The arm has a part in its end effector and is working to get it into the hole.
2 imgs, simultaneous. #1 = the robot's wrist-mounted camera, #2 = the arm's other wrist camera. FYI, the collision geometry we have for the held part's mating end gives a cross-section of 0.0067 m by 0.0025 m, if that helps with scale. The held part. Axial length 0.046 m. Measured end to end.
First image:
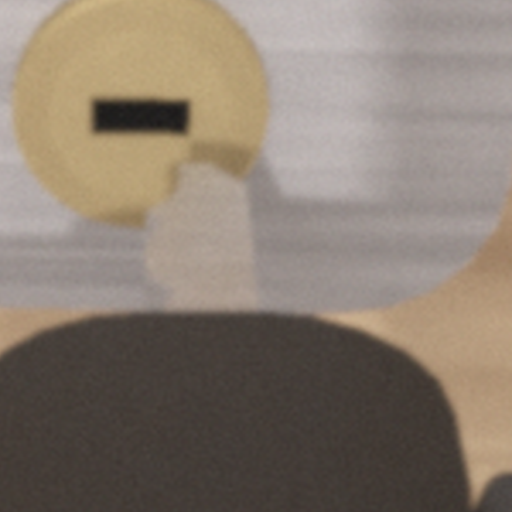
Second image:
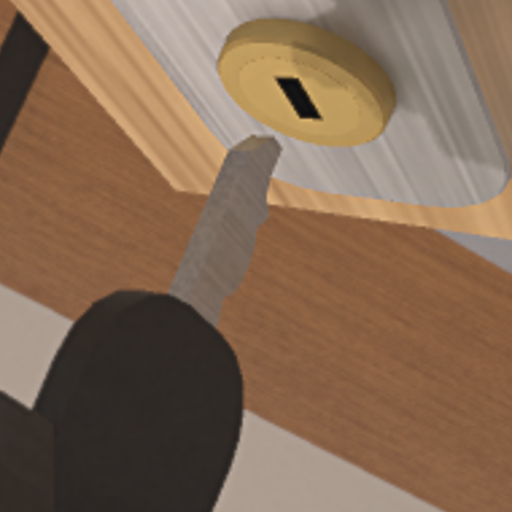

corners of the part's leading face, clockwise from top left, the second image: (251, 135), (274, 136), (282, 148), (260, 146)
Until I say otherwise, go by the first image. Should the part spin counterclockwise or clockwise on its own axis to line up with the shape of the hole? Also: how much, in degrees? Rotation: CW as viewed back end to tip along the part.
clockwise, 1.3°
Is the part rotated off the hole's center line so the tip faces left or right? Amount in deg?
right, 0.4°
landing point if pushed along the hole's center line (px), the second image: (296, 76)
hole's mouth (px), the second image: (299, 98)
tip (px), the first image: (193, 180)
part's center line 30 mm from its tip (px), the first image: (207, 452)
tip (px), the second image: (266, 141)
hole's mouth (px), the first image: (140, 116)
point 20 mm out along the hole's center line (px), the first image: (143, 260)
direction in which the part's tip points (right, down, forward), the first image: [0.01, -0.64, 0.76]
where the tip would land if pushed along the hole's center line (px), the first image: (190, 133)
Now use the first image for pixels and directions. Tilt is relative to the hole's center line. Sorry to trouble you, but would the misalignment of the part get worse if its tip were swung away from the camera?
No
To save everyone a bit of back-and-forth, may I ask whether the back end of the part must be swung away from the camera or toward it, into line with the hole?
Toward
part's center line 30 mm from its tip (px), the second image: (145, 430)
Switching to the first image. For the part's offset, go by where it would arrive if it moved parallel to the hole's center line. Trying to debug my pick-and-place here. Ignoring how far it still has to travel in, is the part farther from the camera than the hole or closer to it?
Farther
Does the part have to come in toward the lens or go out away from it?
in
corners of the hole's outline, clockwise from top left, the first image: (90, 96), (191, 98), (189, 135), (89, 133)
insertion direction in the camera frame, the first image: [0.00, -0.62, 0.79]
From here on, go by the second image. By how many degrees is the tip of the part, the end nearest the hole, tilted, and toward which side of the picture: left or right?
1.8° to the left
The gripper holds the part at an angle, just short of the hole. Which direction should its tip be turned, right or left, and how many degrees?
Right, 1.8 degrees
